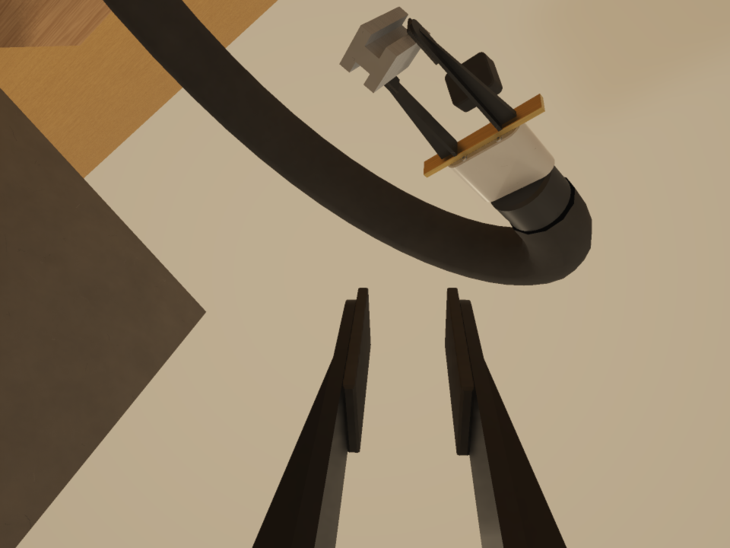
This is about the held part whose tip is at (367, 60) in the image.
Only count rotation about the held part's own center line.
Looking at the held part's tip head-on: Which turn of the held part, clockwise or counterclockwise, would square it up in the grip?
Clockwise
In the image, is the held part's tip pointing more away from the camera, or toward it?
Toward
